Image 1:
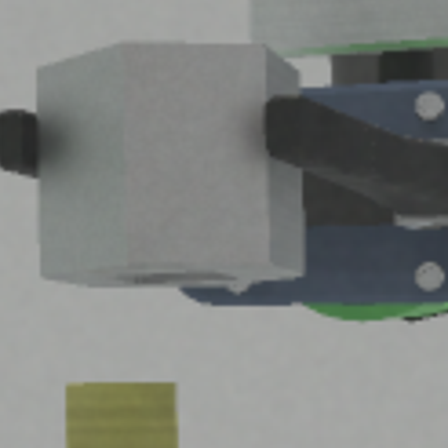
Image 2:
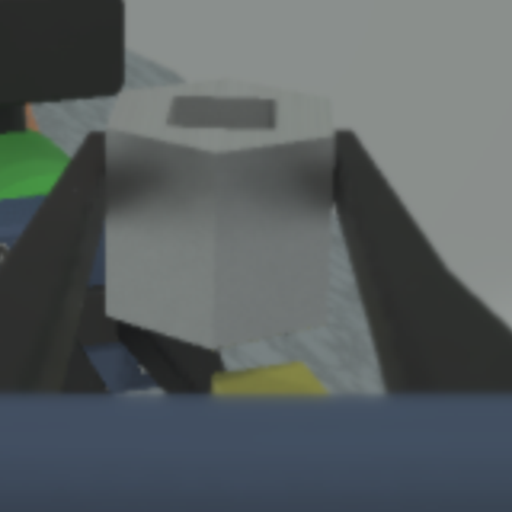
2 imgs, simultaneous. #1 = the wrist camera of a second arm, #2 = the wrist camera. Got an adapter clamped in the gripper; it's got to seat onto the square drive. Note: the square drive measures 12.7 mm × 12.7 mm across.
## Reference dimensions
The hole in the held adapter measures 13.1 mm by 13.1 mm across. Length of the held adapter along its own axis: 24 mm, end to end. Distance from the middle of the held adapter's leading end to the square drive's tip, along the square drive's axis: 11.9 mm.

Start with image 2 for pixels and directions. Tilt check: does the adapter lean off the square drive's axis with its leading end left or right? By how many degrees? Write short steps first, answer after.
Leading end at (218, 294)
20 mm back along its center line: (221, 142)
If it were straight, that would be at (219, 141)
The difference has a component of 2.2 px right
At about 8.13 px/mm, that's 2.2 / 8.13 = 0.3 mm
Its back end leans asin(0.3 / 20) = 1° that way, so its leading end points left
Final answer: Left, 1°

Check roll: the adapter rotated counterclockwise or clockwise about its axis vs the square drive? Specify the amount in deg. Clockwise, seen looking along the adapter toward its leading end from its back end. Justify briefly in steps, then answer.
Across its leading end, its midline runs from (112, 289) to (325, 299)
Matched to the square drive, that would run from (114, 306) to (317, 283)
So it's rolled about 21° clockwise
Final answer: Clockwise, 21°

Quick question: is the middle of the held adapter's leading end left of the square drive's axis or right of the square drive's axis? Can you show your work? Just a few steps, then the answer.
Leading end at (218, 294), square drive at (273, 389)
Gap along the axis ≈ 11.9 mm
Pushed straight on, it lands at (217, 382)
Its miss has a component of 56.1 px left
Scale that way ≈ 7.9 px/mm
Offset = 56.1 / 7.9 = 7.1 mm
Final answer: Left

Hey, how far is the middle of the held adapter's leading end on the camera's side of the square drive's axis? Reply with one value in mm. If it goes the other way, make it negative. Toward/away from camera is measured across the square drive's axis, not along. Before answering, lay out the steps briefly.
Image 2: leading end at (218, 294), square drive at (273, 389)
Image 1: leading end at (174, 278), square drive at (121, 382)
Let g be the gap along the axis, d the offset away from image 2's camera, and s the offset to the right in image 2
s ≈ -7.1 mm
In image 2 it looks 11.2 mm out along the axis: 0.89 g + 0.46 d + 0.01 s = 11.2
In image 1 it looks 11.9 mm out along the axis: 1.0 g = 11.9
Solving: g = 11.9 mm, d = 1.5 mm
Final answer: -1.5
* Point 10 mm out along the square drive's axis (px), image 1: (120, 297)
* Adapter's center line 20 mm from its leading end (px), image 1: (170, 103)
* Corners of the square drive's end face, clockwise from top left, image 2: (210, 373), (302, 360), (340, 406), (242, 421)
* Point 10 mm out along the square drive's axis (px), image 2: (274, 315)
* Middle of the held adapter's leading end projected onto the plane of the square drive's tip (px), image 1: (175, 382)
